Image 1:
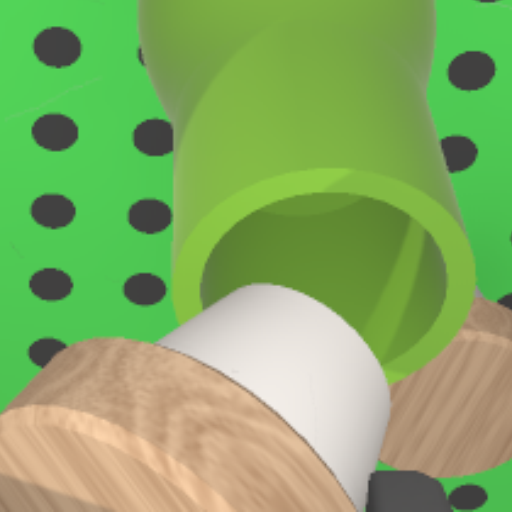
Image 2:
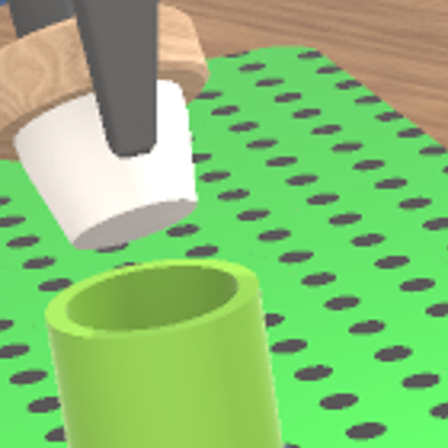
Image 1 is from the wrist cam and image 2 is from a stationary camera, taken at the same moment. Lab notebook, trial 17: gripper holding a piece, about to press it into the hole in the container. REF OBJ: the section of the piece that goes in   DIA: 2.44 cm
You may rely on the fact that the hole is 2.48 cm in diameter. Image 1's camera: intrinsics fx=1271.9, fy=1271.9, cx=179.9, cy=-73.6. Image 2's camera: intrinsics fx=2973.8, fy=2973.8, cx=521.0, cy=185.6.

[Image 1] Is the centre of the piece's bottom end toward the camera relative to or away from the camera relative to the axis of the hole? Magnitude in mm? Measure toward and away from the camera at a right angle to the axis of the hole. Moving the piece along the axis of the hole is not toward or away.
Toward, 0.5 mm
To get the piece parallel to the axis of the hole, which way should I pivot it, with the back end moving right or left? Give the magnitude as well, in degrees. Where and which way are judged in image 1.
Right, 33.1°
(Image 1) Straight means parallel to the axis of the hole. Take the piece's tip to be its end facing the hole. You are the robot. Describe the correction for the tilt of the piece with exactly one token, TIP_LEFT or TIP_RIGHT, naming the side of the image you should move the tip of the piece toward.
TIP_LEFT
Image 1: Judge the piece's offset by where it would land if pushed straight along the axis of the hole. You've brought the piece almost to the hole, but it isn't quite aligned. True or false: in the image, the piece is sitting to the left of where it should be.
True
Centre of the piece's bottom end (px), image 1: (299, 366)
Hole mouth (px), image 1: (323, 289)
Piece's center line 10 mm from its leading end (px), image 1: (245, 442)
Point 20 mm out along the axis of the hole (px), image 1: (346, 454)
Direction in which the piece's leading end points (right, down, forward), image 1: [0.55, -0.41, 0.73]
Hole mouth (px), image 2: (152, 297)
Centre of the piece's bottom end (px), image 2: (134, 224)
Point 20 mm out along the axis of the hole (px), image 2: (131, 164)
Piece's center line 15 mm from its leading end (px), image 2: (101, 127)
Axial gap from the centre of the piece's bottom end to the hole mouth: 10.1 mm
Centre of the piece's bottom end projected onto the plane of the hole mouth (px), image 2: (145, 290)
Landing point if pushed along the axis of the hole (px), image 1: (291, 289)
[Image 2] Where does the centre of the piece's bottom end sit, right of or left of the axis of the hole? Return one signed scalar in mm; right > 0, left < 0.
-0.8
